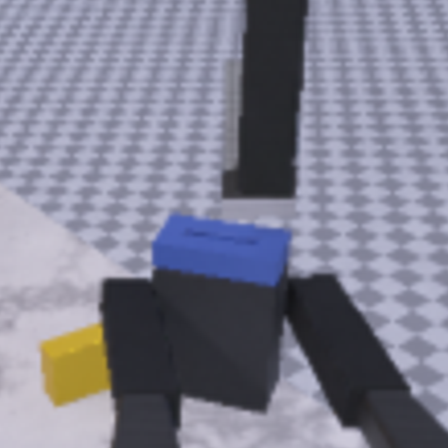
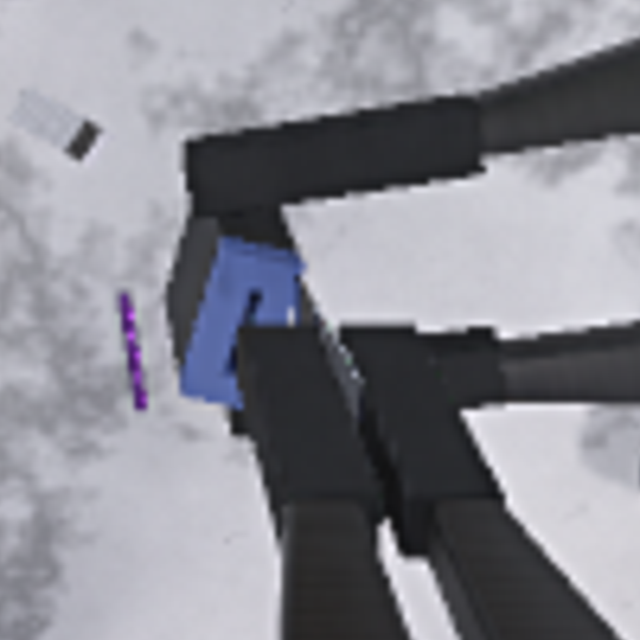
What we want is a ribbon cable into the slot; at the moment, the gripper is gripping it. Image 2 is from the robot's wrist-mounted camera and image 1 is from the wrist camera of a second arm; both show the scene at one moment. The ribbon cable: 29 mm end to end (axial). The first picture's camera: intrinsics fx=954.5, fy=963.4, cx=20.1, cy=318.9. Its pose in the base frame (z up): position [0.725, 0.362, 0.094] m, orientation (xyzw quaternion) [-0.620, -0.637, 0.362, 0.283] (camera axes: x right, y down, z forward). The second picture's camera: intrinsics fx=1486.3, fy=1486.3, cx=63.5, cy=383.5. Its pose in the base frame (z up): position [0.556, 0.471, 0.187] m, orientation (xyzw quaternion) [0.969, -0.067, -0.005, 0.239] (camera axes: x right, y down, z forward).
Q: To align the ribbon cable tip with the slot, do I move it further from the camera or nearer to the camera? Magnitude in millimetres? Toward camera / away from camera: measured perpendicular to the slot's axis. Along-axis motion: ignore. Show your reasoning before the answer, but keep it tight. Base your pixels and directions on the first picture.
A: The first picture: tip at [258, 217], slot at [221, 236]
The second picture: tip at [295, 315], slot at [242, 334]
Let g be the gap along the axis, d the offset away from the first picture's camera, and s the offset to the right in the first picture
s ≈ 6.2 mm
In the first picture it looks 3.3 mm out along the axis: 0.86 g + 0.51 d - 0.01 s = 3.3
In the second picture it looks 7.3 mm across the axis (right is positive): -0.95 d + 0.3 s = 7.3
Solving: g = 7.3 mm, d = -5.7 mm
Answer: 5.7 mm further

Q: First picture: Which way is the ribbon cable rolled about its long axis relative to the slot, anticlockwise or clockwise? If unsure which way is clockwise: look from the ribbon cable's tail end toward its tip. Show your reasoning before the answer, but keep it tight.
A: Across its tip, its midline runs from [222, 218] to [294, 216]
Matched to the slot, that would run from [224, 213] to [294, 222]
So it's rolled about 16° anticlockwise
Answer: anticlockwise

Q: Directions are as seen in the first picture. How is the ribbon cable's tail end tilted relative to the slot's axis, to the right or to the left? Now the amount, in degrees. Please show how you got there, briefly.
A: Tip at [258, 217]
10 mm back along its center line: [260, 167]
If it were straight, that would be at [262, 164]
The difference has a component of 1.7 px to the left
At about 6.23 px/mm, that's 1.7 / 6.23 = 0.3 mm
Its tail end leans asin(0.3 / 10) = 2° that way, so its tip points to the right
Answer: 2° left

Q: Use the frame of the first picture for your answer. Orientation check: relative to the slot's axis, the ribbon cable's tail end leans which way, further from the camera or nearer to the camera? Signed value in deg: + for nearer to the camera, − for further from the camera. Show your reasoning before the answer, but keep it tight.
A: Tip at [258, 217]
10 mm back along its center line: [260, 167]
If it were straight, that would be at [262, 164]
The difference has a component of 2.8 px nearer to the camera
At about 2.75 px/mm, that's 2.8 / 2.75 = 1.0 mm
Its tail end leans asin(1.0 / 10) = 6° that way, so its tip points further from the camera
Answer: +6
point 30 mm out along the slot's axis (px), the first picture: [228, 77]
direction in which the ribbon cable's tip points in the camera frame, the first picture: [0.13, 0.75, 0.64]
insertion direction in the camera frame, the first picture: [0.09, 0.82, 0.57]
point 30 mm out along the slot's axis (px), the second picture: [272, 442]
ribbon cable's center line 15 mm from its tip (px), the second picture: [325, 369]
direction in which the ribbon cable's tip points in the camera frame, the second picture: [-0.12, -0.48, 0.87]
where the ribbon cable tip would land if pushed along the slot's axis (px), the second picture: [286, 293]
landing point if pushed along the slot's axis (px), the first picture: [256, 254]

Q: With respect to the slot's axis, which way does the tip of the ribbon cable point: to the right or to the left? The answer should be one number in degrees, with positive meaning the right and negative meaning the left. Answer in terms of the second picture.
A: -5

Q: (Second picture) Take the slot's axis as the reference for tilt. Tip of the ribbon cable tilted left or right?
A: Left
